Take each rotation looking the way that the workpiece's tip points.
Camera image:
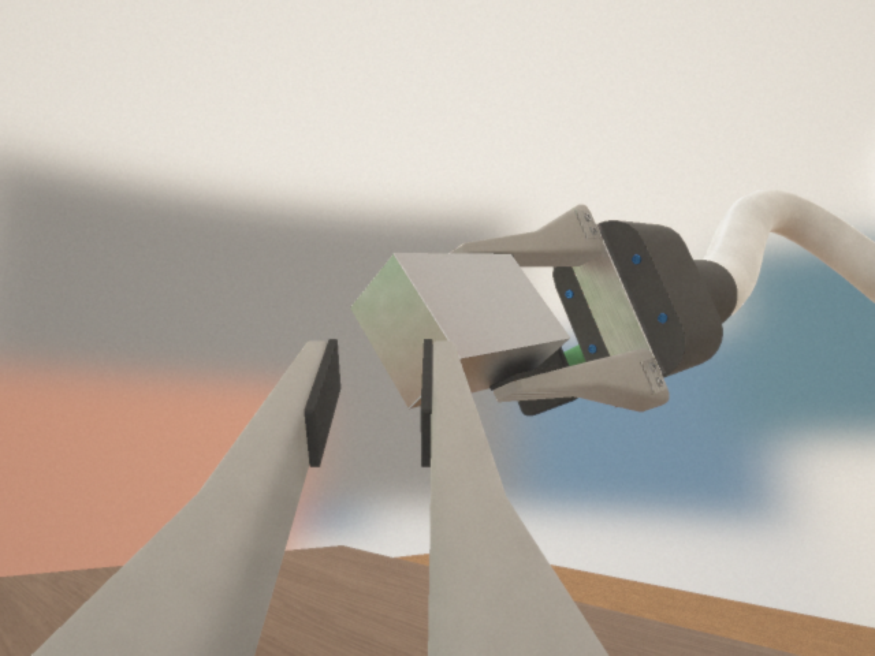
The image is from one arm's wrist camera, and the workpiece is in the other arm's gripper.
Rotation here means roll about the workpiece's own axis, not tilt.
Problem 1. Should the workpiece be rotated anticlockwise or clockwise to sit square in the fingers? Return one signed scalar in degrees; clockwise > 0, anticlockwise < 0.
-14
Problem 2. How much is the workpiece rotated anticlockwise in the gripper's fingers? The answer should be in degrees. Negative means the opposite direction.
-14
